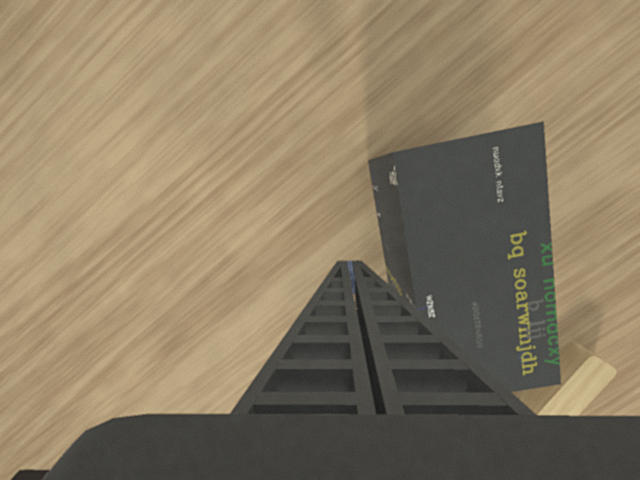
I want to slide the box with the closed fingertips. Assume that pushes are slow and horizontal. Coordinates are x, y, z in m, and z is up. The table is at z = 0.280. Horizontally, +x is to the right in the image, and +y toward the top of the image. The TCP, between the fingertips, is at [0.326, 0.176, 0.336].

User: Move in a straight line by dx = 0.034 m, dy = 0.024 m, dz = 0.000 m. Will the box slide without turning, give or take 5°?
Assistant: No.

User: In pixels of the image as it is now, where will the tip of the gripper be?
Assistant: [420, 218]

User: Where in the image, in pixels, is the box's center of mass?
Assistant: [447, 252]

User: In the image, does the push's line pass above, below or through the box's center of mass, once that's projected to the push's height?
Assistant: Above it

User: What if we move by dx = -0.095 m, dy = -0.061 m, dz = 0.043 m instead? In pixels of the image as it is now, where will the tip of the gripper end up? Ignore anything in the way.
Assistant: [121, 435]

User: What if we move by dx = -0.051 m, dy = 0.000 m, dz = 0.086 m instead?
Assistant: [165, 360]
